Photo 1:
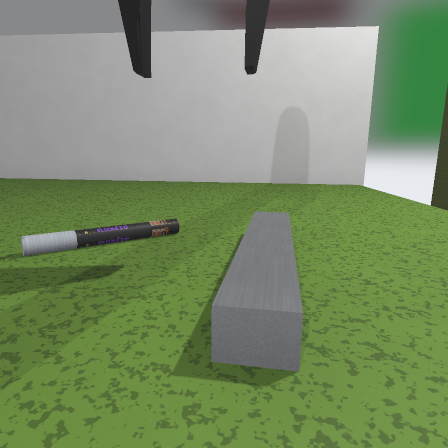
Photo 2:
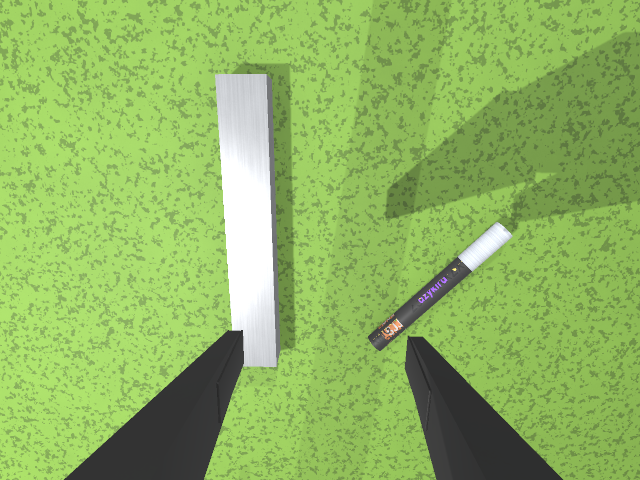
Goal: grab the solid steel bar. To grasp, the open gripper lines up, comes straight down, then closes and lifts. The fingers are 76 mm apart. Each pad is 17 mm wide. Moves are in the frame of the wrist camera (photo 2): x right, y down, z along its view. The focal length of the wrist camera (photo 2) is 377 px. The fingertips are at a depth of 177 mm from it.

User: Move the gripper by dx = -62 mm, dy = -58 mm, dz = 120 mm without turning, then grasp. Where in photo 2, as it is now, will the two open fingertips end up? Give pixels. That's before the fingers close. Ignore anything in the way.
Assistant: (195, 229) and (291, 232)

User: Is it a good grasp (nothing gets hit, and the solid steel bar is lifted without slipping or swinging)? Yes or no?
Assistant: Yes
